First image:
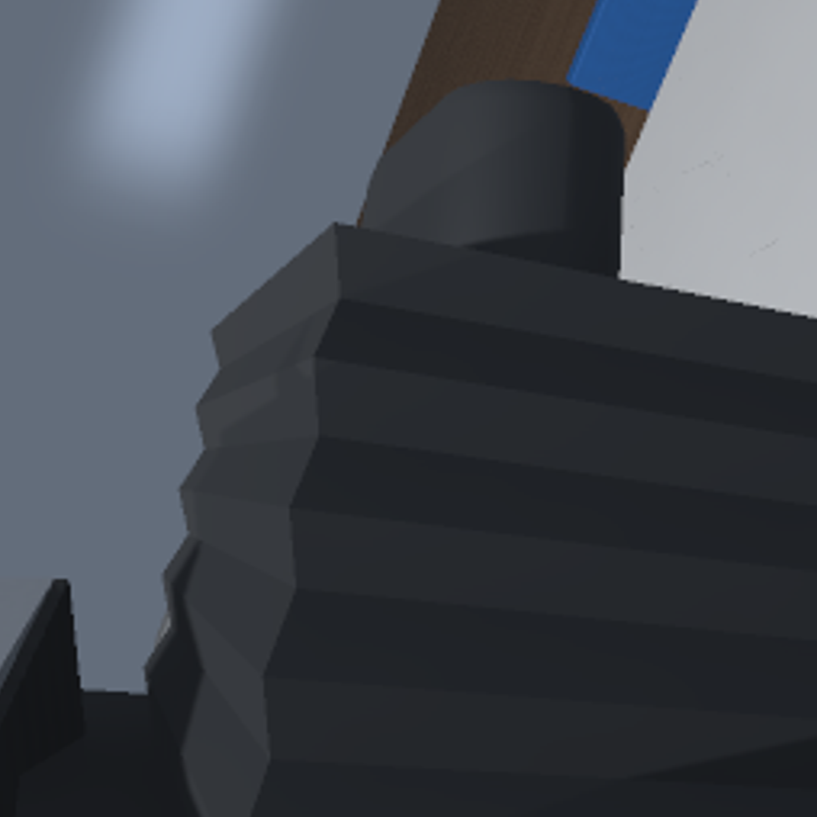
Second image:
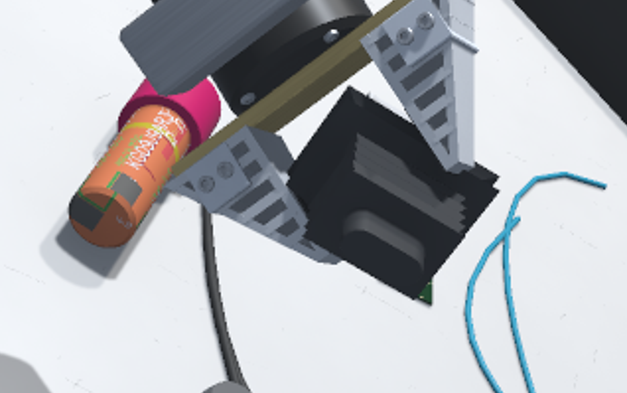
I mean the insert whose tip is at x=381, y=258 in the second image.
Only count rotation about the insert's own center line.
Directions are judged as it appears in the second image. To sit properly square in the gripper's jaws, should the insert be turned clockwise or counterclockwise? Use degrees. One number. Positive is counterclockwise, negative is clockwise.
-19
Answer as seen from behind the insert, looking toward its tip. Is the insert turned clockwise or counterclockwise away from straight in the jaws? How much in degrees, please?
19 degrees clockwise
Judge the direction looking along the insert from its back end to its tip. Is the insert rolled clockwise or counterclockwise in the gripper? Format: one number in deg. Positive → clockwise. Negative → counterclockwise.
19
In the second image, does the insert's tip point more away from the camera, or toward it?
Toward
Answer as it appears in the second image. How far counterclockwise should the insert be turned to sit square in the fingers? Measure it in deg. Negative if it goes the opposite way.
-19
